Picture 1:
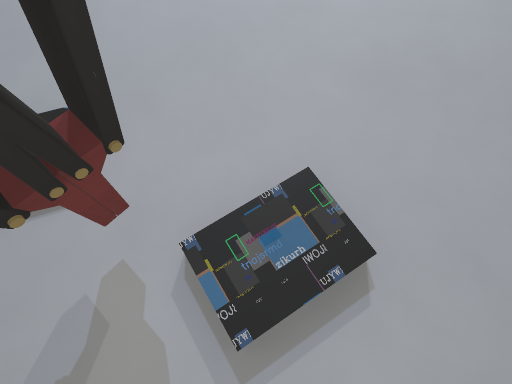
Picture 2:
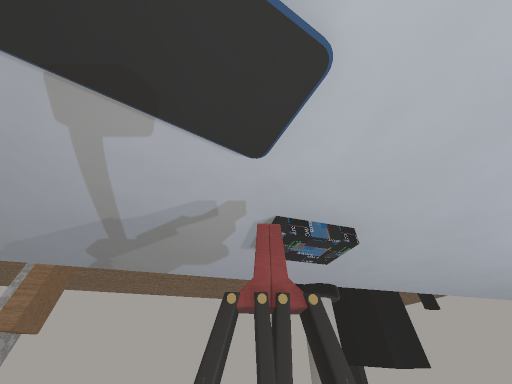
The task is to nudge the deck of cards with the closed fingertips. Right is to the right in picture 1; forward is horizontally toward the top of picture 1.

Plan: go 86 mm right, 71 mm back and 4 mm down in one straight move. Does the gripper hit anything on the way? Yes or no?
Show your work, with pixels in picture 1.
Path of the gripper's tip: [104, 202] to [281, 364]
Height above the table: 37 mm to 33 mm
Nothing is in the way.
Answer: No
